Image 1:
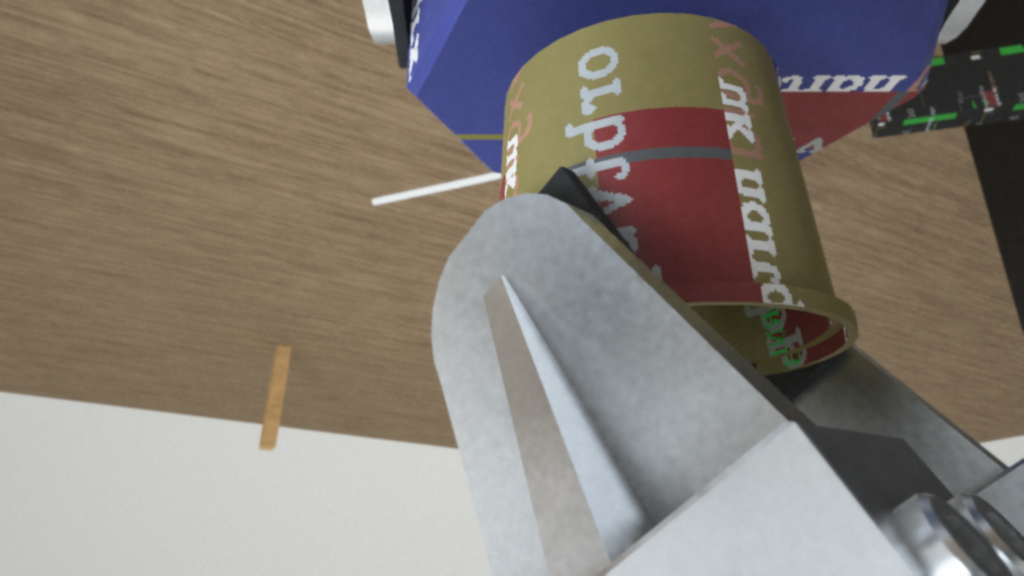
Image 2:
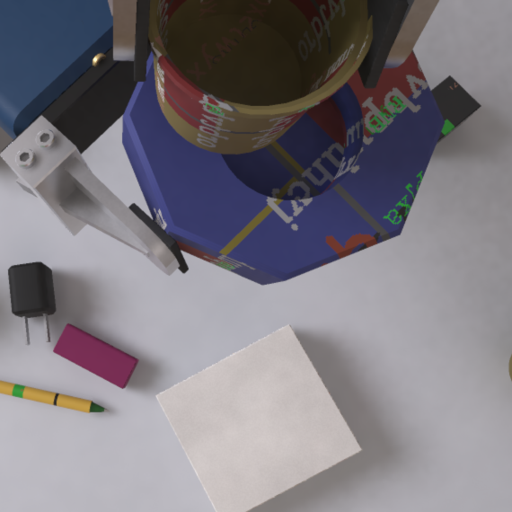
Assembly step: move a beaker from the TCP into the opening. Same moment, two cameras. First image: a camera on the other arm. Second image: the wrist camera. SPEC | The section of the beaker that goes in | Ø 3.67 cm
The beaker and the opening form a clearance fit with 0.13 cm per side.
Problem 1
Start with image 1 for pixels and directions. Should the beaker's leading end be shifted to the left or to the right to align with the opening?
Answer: right
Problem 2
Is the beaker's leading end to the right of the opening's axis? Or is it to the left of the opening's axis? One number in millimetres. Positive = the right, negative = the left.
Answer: -3.1
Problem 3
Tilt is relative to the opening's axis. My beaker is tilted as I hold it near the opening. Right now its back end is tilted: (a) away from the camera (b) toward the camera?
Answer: b
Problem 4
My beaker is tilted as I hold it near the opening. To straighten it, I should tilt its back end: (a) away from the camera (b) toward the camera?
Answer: a
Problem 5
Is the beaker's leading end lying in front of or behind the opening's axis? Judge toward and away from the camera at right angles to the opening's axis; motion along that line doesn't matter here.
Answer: in front
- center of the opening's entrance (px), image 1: (657,104)
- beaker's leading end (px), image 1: (636,104)
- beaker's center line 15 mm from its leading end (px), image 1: (645,201)
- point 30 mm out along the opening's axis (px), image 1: (667,274)
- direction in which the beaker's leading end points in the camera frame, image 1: [-0.03, -0.95, 0.32]
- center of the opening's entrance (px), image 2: (289,126)
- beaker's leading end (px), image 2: (230,82)
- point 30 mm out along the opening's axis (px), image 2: (327,85)
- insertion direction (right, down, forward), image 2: [-0.02, 0.08, 1.00]
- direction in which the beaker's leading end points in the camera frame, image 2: [0.00, 0.14, 0.99]
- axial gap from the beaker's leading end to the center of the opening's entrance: 10.5 mm
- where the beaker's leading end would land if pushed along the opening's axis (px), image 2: (223,96)
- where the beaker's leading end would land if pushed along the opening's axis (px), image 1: (632,38)
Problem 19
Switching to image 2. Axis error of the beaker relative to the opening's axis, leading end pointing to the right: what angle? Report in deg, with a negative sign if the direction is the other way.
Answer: 1
